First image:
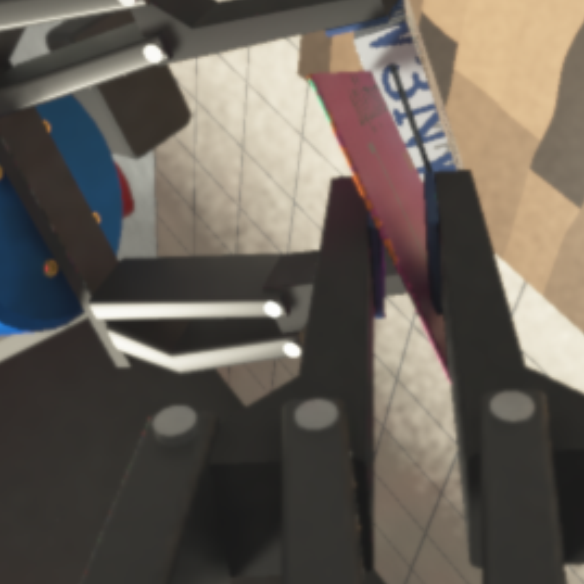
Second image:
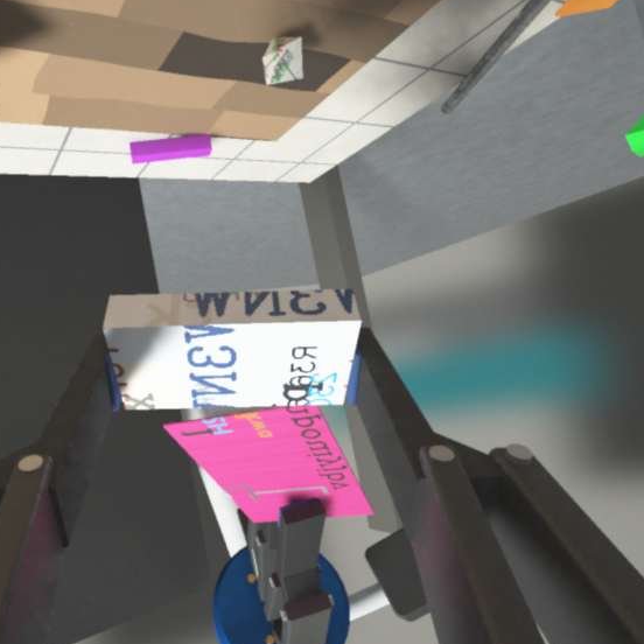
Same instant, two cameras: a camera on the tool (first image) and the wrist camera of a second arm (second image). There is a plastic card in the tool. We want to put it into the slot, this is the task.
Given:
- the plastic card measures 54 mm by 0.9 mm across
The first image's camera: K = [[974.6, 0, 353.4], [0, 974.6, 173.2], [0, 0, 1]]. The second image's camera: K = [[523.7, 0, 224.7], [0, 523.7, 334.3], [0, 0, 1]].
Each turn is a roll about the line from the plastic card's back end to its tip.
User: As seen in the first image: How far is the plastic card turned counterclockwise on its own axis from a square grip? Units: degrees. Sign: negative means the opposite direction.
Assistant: +22
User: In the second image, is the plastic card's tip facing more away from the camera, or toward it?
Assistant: toward
